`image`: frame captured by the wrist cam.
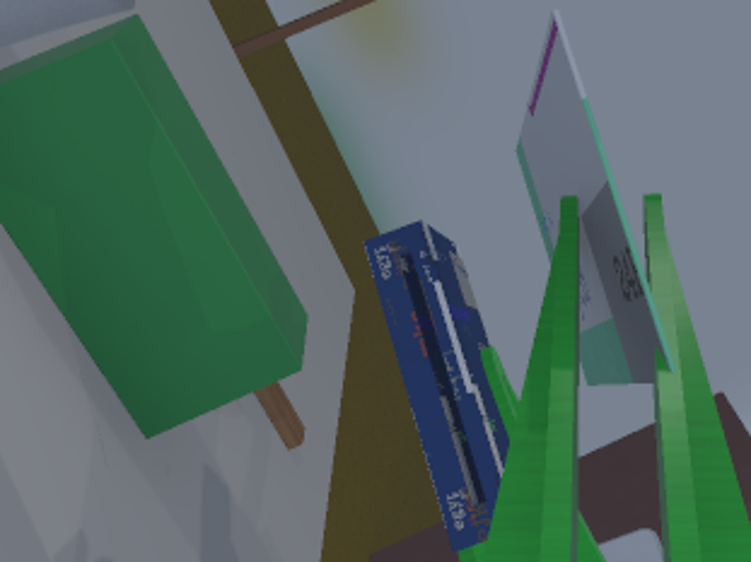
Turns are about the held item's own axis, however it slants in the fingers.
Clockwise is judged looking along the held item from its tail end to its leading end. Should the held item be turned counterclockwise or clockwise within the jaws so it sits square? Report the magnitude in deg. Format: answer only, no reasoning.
16.7° clockwise
